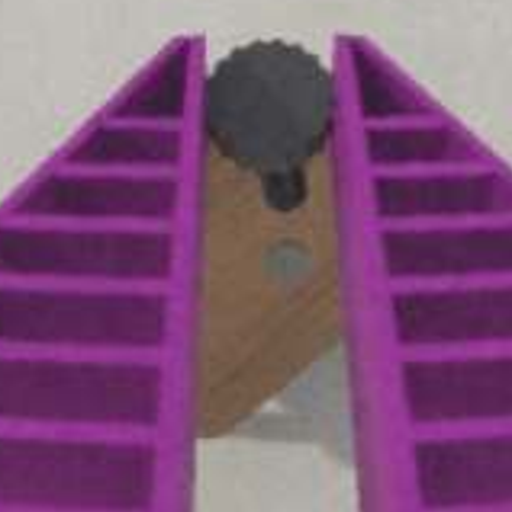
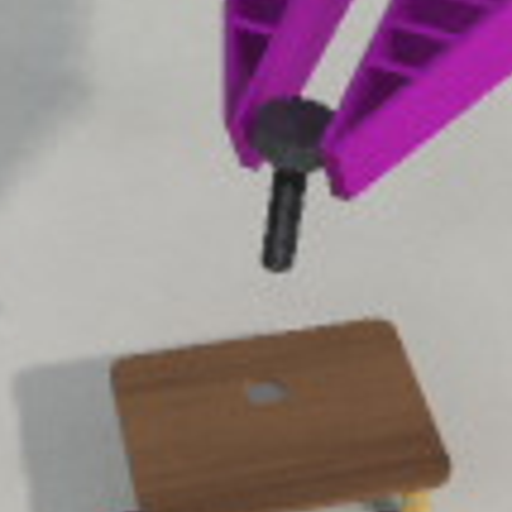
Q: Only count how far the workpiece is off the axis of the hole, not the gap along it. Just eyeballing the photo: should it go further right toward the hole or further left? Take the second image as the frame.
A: It should go further left.
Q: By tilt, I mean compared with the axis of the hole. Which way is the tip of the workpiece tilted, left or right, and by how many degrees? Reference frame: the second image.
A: Left, 6 degrees
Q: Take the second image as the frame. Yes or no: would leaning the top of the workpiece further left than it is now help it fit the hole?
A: yes
